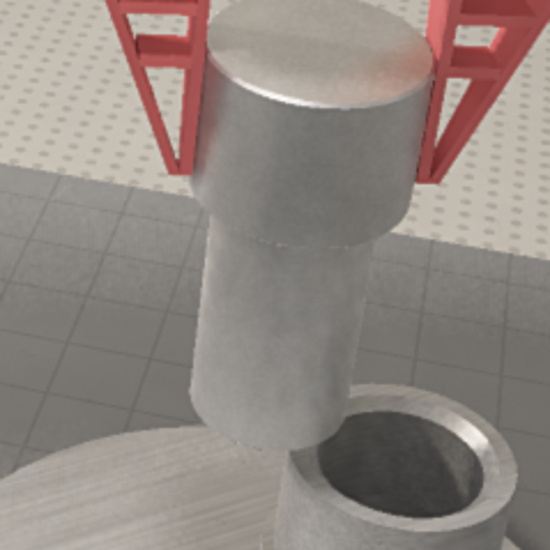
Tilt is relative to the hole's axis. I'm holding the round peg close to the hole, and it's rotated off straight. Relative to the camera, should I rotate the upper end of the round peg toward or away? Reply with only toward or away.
away
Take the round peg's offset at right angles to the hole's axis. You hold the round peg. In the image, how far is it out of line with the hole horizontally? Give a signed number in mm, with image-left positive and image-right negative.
+22.6 mm
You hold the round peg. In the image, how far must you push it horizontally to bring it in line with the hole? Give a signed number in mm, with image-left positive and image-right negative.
-22.6 mm
